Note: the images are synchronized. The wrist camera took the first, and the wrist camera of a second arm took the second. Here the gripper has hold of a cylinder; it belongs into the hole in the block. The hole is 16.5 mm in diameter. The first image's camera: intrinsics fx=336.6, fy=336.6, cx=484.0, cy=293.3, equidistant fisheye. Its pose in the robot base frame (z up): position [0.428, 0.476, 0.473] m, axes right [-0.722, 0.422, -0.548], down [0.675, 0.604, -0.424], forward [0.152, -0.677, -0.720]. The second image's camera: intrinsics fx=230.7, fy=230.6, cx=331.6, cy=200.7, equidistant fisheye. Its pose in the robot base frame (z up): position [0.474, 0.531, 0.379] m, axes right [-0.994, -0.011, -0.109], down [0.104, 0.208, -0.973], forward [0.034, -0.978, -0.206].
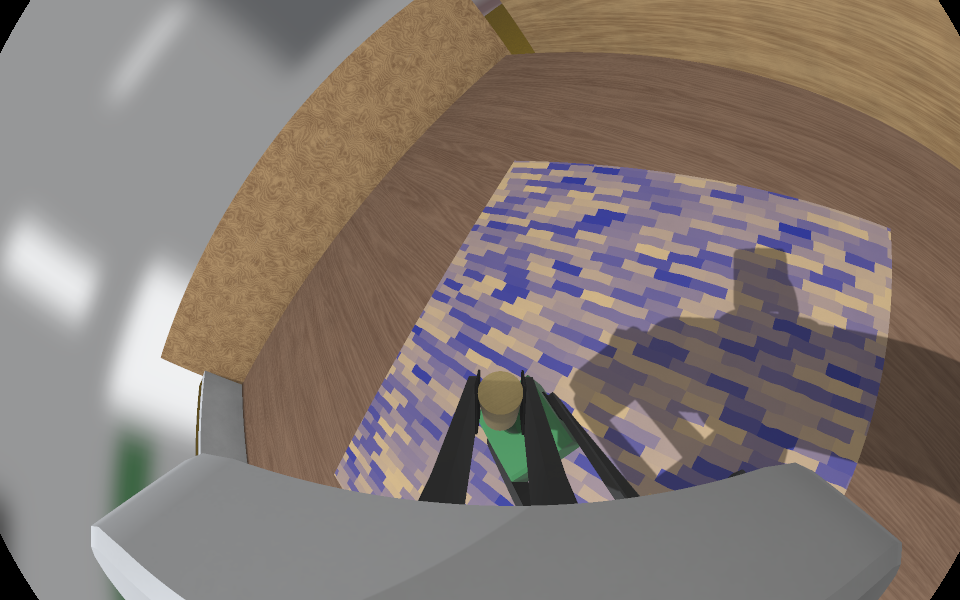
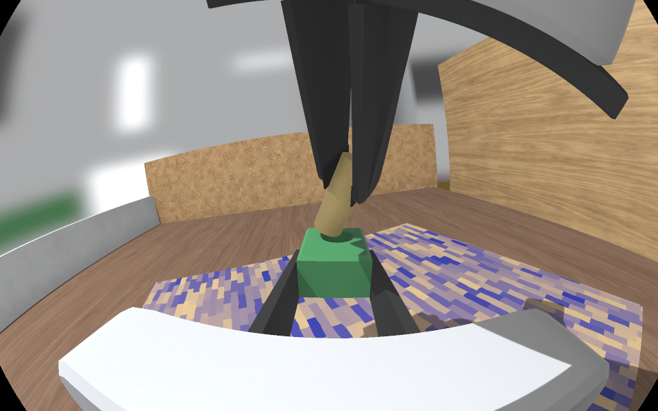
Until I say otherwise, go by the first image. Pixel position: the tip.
[500, 414]

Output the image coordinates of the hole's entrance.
[515, 415]

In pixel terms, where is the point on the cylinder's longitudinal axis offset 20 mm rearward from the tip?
[500, 404]

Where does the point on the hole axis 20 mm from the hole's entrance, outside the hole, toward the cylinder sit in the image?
[497, 407]

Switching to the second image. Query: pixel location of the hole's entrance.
[337, 235]

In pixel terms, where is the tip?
[327, 227]

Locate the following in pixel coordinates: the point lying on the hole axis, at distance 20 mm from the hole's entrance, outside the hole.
[337, 198]

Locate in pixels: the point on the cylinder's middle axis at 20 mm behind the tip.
[341, 195]

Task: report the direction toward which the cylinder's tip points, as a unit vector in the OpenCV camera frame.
[-0.35, 0.83, 0.43]

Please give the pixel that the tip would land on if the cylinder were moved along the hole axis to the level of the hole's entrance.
[327, 233]

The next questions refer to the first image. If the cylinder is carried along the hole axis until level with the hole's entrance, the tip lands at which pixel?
[503, 415]

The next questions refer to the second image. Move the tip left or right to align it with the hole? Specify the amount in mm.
5.1 mm right

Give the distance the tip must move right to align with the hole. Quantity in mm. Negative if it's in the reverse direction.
5.1

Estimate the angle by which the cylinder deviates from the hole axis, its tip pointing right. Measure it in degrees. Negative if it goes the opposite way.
-21

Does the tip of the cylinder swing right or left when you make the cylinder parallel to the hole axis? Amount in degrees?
21° right

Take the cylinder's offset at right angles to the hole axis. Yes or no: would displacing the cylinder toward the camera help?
Yes

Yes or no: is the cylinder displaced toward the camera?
No

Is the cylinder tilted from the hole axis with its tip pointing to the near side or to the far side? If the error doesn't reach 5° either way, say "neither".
far side

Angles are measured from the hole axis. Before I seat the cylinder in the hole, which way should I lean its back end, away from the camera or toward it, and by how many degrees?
Away from the camera, by 14 degrees.

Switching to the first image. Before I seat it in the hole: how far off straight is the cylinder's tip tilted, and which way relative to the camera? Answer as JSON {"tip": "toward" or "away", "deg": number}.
{"tip": "away", "deg": 23}

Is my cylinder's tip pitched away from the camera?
Yes.
